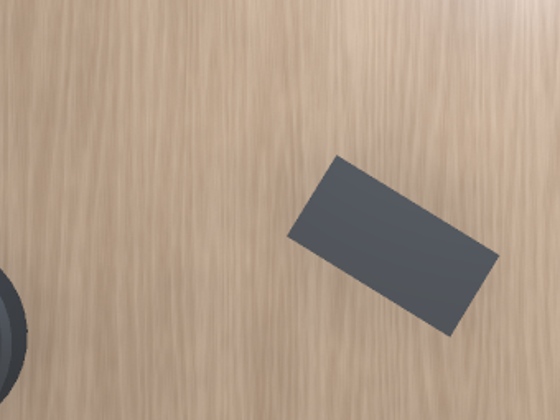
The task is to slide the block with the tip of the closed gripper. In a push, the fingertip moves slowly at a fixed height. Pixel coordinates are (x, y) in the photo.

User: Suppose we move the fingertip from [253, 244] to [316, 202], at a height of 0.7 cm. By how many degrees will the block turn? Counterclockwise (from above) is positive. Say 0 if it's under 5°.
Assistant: -15

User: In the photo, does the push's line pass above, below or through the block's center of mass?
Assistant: Above it

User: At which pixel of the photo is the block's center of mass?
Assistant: [389, 243]

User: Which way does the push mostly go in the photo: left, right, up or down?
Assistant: right
